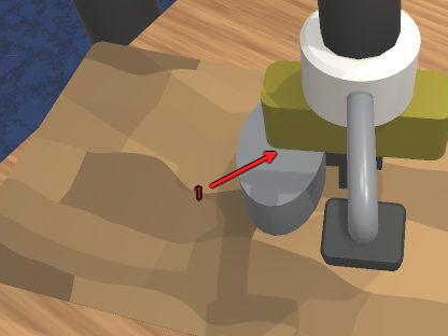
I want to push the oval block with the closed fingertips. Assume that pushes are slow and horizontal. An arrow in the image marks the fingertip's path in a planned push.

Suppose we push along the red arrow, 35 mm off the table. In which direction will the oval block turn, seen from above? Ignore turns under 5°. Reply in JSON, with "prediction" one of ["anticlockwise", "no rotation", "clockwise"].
{"prediction": "no rotation"}
